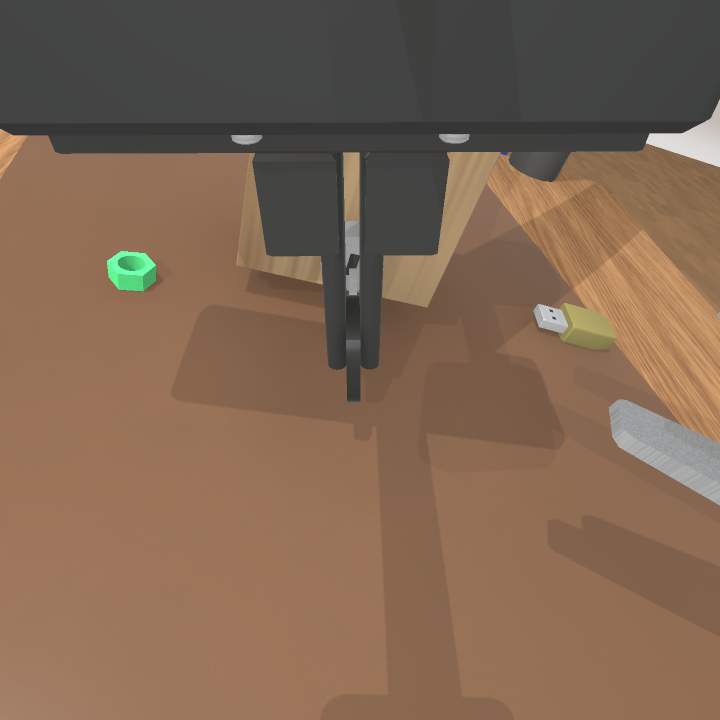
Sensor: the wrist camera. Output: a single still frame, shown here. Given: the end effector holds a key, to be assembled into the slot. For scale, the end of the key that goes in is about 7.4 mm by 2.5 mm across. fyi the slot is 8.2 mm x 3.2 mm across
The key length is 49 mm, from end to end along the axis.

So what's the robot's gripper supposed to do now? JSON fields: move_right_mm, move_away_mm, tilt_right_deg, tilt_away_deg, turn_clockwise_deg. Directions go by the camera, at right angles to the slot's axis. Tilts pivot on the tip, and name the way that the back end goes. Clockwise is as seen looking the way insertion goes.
{"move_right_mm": -0.2, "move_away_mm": -1.7, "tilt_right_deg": 0, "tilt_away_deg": 0, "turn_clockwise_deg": 16}
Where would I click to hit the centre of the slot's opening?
(352, 265)
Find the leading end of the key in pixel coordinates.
(352, 271)
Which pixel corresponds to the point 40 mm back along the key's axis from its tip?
(353, 356)
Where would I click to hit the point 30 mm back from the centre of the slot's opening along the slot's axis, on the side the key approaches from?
(352, 324)
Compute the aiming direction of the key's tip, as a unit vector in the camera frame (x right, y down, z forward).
[-0.01, -0.70, 0.72]
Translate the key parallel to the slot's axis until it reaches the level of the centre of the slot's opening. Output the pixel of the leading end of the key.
(352, 269)
